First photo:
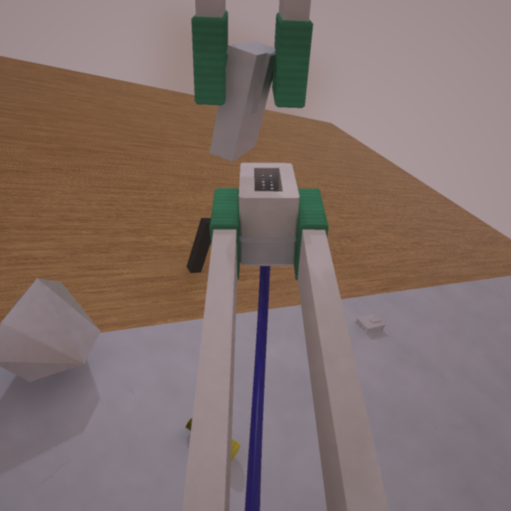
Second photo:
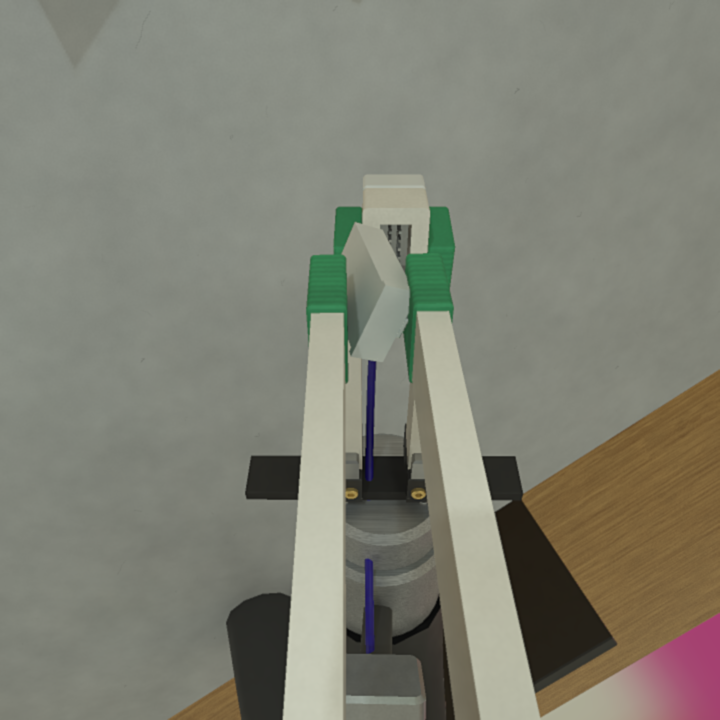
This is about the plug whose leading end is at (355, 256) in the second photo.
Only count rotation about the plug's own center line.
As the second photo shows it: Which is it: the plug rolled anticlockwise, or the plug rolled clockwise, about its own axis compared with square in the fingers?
Clockwise

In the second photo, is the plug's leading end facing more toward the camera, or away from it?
Away

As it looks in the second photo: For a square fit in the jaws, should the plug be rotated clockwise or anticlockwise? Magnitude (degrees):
23 degrees anticlockwise

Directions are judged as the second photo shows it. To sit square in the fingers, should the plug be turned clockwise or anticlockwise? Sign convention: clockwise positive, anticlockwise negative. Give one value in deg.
-23
